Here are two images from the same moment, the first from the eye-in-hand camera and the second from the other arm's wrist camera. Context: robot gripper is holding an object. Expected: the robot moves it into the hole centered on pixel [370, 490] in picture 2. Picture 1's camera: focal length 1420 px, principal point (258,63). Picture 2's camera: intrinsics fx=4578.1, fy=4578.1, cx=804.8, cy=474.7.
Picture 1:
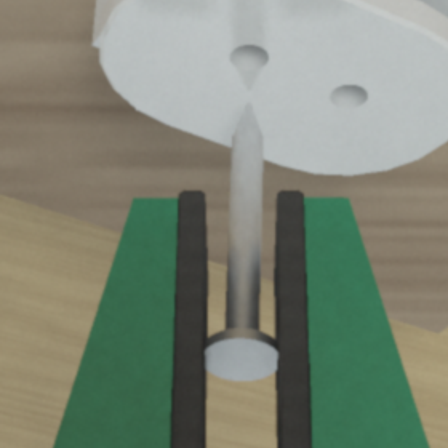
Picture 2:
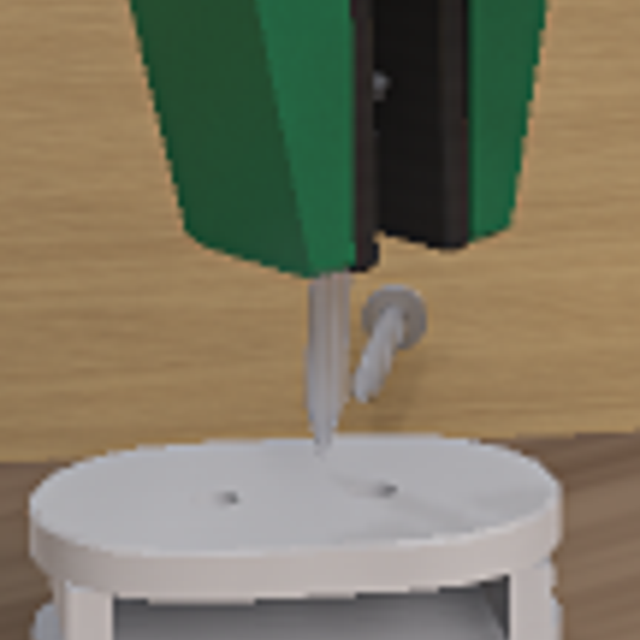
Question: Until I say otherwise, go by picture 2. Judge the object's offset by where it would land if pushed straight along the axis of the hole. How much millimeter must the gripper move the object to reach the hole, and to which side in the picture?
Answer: 3 mm to the right

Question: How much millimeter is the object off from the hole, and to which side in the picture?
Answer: 3 mm to the left

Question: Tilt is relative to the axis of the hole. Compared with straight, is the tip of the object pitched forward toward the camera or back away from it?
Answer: The tip is pitched back away from the camera.

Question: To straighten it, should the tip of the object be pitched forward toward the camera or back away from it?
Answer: The tip should be pitched forward toward the camera.

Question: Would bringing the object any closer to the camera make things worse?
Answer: No

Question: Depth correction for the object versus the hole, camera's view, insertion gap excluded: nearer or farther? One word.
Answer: nearer

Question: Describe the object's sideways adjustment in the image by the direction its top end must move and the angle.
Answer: Left, 3°

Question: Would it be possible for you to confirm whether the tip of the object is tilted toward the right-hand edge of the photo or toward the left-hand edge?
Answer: It is tilted toward the left-hand edge.
